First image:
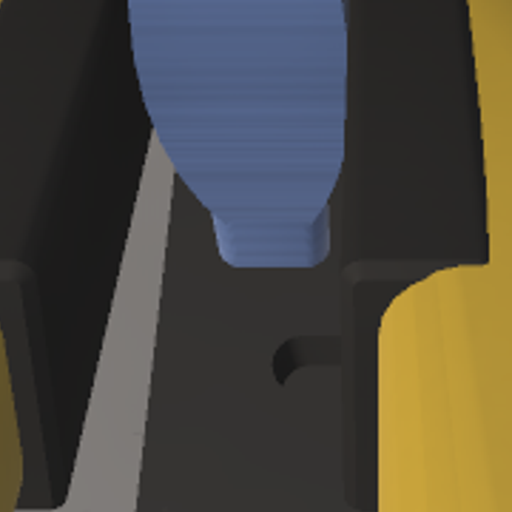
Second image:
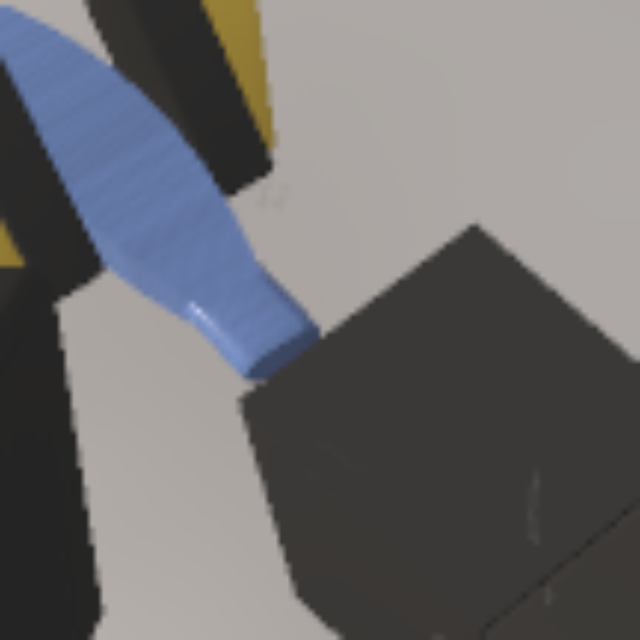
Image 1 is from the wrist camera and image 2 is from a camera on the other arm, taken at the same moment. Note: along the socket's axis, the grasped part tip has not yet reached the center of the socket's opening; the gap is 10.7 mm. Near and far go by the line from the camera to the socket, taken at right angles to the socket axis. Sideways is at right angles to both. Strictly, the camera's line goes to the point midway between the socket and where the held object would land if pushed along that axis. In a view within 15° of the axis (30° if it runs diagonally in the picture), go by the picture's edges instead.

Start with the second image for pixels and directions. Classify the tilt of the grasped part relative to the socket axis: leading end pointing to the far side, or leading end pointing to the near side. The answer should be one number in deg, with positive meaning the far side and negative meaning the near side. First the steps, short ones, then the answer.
Leading end at (283, 354)
30 mm back along its center line: (81, 136)
If it were straight, that would be at (60, 149)
The difference has a component of 4.8 px to the far side
At about 7.27 px/mm, that's 4.8 / 7.27 = 0.7 mm
Its back end leans asin(0.7 / 30) = 1° that way, so its leading end points to the near side
Answer: -1
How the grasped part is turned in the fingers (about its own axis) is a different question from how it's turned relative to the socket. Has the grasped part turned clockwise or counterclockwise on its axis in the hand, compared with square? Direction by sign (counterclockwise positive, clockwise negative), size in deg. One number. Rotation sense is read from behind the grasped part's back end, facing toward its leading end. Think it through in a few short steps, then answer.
Across its leading end, its midline runs from (245, 379) to (321, 330)
Square in the fingers, that would run from (245, 379) to (321, 330)
So it's rolled about 0°
Answer: 0
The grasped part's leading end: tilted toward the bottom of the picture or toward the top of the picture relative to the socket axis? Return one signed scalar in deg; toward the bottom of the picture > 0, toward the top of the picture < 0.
+4
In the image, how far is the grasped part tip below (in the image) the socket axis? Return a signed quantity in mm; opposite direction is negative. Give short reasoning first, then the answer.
Leading end at (283, 354), socket at (392, 384)
Gap along the axis ≈ 10.7 mm
Pushed straight in, it lands at (369, 433)
Its miss has a component of 52.2 px toward the bottom of the picture
Scale that way ≈ 12.65 px/mm
Offset = 52.2 / 12.65 = 4.1 mm
Answer: +4.1
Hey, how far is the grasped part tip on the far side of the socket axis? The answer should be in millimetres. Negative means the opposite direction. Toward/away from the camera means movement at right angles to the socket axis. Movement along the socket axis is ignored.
+2.7
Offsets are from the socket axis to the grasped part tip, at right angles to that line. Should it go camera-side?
Yes.
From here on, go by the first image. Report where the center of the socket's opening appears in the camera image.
(331, 363)
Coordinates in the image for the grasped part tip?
(274, 247)
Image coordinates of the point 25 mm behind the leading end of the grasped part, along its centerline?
(248, 42)
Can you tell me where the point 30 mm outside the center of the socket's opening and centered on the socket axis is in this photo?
(280, 156)
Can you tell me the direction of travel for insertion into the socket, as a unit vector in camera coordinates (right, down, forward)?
[0.08, 0.60, 0.80]
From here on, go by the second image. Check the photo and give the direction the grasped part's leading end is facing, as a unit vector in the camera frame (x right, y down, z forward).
[0.66, 0.63, -0.41]
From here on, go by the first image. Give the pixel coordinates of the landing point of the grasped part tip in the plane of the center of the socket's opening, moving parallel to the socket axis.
(293, 312)
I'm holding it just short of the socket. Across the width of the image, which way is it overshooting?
To the left.
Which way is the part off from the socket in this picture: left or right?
left
